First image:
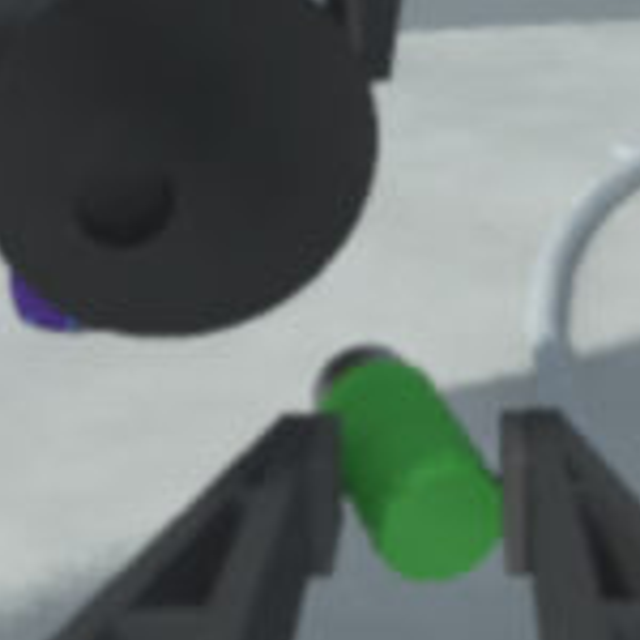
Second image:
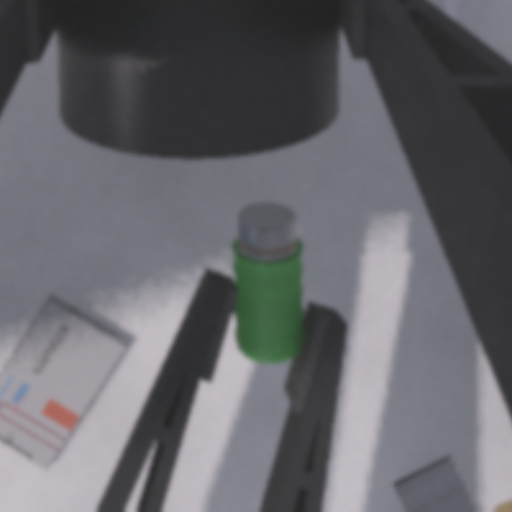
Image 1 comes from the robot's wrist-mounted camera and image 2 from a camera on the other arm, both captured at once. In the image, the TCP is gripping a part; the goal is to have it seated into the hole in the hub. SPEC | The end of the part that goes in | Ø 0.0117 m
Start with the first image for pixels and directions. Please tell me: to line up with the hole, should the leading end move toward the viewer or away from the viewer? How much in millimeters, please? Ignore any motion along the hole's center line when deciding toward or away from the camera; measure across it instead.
18.9 mm toward
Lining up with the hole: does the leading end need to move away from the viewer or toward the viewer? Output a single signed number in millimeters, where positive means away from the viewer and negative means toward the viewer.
-18.9
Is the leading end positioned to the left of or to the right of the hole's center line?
Right
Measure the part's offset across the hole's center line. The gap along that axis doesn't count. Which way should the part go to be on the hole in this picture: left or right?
left
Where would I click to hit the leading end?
[360, 387]
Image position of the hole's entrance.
[125, 203]
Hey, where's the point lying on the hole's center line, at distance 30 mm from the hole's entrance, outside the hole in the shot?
[173, 317]
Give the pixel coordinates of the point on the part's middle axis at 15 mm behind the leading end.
[403, 458]
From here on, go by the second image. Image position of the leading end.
[266, 214]
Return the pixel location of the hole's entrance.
[159, 95]
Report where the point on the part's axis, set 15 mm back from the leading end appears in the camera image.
[268, 285]
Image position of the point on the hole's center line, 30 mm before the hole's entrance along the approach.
[162, 250]
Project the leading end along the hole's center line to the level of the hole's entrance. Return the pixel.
[266, 71]
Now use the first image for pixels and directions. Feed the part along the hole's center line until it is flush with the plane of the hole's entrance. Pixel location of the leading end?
[294, 273]
